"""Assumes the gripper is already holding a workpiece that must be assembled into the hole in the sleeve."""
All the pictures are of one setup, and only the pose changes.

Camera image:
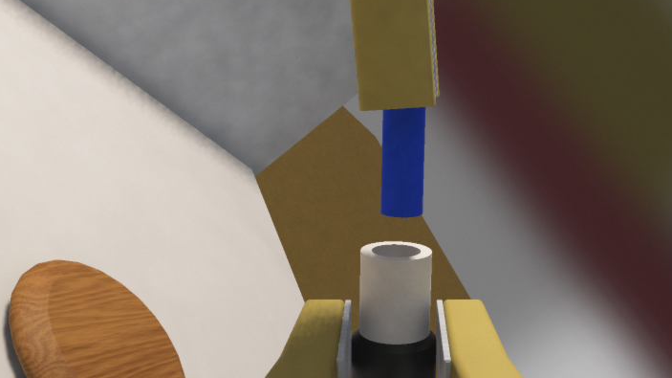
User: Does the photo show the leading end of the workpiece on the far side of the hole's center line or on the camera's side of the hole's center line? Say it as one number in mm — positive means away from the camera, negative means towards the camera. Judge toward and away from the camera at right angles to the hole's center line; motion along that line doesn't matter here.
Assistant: -2
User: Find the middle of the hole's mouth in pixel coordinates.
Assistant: [396, 250]
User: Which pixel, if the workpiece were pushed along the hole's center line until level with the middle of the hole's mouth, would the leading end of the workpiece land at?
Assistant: [400, 253]
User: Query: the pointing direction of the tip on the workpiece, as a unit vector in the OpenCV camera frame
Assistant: [-0.02, 0.99, 0.12]
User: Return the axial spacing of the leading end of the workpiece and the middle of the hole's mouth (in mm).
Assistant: 8

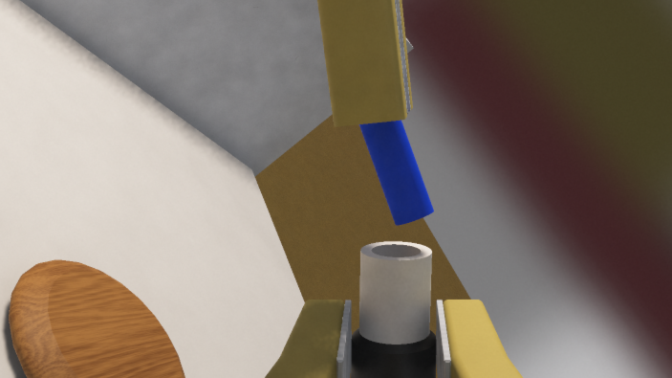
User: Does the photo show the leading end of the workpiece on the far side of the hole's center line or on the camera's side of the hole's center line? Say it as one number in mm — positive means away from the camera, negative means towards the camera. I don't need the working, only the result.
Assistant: 1
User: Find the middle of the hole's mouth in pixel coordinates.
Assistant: [396, 250]
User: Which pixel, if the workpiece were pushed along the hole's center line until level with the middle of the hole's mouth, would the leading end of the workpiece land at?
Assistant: [413, 249]
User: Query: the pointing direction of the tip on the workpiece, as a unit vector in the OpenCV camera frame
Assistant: [0.34, 0.94, 0.03]
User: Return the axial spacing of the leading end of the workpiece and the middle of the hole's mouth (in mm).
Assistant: 6

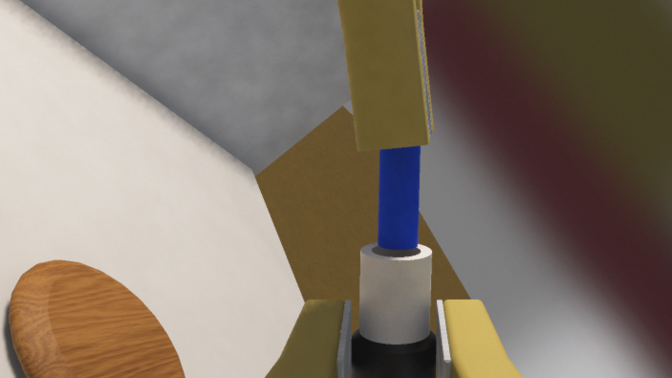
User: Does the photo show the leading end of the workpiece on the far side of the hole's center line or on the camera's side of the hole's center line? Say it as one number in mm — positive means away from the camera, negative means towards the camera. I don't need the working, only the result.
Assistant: 4
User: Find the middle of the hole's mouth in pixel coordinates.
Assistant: [396, 250]
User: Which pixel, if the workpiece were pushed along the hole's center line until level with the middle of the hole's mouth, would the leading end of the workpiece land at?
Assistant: [397, 245]
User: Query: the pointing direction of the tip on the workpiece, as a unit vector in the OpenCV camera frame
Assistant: [-0.02, 0.99, 0.12]
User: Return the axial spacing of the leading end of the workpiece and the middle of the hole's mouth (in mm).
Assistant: 0

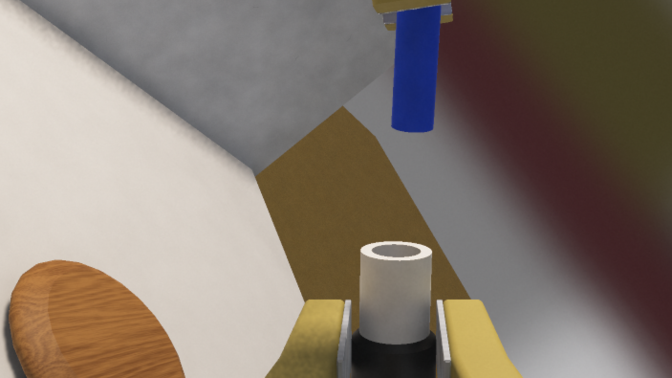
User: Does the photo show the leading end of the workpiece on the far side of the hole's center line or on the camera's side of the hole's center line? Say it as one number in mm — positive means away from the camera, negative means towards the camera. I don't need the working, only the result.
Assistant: -1
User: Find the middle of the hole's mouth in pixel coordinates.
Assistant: [396, 250]
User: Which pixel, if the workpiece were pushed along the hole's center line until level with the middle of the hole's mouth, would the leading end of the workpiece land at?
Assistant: [409, 252]
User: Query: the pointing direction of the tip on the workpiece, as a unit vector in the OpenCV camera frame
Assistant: [-0.05, 0.96, 0.27]
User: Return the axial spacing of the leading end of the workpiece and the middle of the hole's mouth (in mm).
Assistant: 25

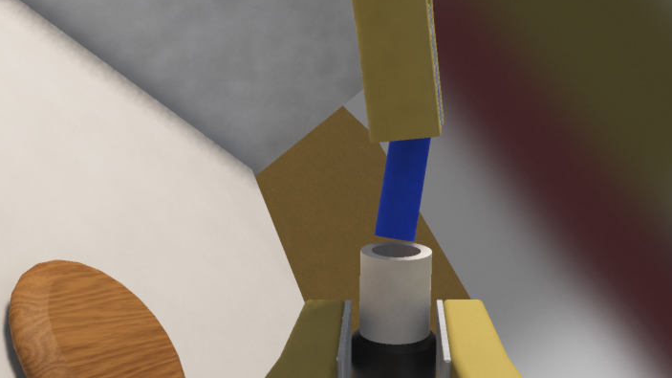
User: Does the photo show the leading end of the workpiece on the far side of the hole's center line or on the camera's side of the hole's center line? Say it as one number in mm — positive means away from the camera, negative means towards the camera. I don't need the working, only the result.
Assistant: 2
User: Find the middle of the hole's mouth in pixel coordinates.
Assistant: [396, 250]
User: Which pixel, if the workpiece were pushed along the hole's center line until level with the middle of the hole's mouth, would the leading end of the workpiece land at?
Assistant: [394, 247]
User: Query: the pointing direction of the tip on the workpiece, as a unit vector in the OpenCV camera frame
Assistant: [-0.16, 0.98, -0.07]
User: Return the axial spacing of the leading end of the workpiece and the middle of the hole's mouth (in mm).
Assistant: 2

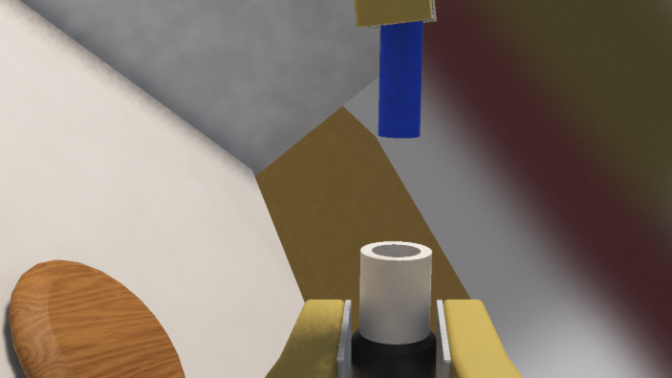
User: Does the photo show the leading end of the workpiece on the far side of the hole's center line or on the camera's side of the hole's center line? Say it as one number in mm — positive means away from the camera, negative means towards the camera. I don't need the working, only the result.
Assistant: 0
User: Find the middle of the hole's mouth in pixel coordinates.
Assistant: [396, 250]
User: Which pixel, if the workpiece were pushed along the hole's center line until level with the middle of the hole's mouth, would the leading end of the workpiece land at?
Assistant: [396, 250]
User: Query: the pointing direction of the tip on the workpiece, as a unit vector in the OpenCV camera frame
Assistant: [-0.02, 0.99, 0.12]
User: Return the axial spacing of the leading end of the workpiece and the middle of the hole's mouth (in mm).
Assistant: 23

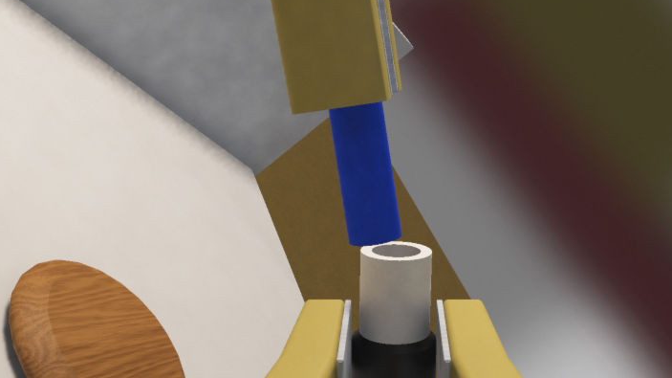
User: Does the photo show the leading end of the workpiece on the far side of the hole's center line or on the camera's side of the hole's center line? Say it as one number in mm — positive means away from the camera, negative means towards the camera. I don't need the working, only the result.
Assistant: -35
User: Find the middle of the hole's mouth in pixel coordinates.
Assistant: [396, 250]
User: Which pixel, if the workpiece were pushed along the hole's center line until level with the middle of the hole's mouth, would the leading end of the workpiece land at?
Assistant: [374, 308]
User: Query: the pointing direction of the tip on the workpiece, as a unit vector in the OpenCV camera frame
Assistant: [0.14, 0.98, 0.12]
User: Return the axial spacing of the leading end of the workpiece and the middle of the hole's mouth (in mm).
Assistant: 11

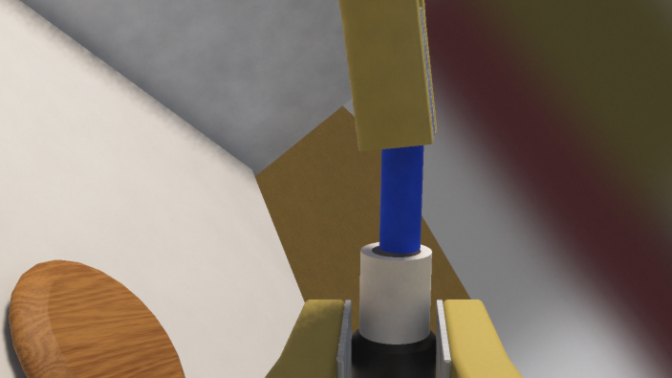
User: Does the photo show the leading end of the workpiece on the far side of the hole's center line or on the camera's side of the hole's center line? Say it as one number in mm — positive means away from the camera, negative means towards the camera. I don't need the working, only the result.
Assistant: 0
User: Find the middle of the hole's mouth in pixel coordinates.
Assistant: [396, 250]
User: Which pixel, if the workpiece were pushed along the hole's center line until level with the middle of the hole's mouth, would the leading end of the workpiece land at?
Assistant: [399, 250]
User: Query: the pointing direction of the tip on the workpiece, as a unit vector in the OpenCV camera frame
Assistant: [-0.03, 0.99, 0.16]
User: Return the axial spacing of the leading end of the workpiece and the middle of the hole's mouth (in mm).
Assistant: 1
